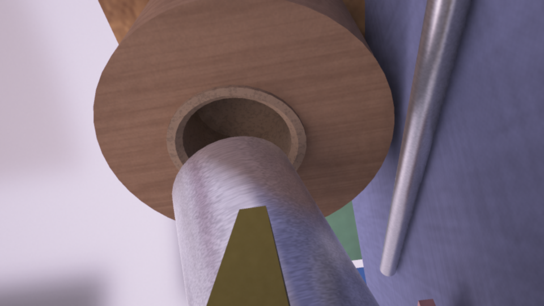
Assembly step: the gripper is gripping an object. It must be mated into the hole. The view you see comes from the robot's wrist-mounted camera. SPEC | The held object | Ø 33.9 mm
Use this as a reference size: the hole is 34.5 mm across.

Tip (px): (235,188)
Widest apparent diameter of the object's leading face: 124 px
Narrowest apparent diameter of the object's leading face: 92 px
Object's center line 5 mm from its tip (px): (239,200)
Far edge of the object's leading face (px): (234,232)
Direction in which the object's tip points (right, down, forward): [-0.31, -0.54, 0.79]
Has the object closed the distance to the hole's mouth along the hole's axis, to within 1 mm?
No
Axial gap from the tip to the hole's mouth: 17.7 mm
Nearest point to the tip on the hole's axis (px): (234,188)
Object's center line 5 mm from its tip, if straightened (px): (234,202)
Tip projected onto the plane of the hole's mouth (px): (237,147)
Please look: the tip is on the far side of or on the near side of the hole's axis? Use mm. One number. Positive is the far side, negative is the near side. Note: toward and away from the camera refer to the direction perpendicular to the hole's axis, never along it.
0.0
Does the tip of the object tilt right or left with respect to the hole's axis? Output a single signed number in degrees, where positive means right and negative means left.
-15
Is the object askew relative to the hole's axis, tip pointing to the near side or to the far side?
Far side
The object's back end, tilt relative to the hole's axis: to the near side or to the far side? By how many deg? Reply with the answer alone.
7 degrees to the near side
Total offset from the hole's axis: 0.1 mm
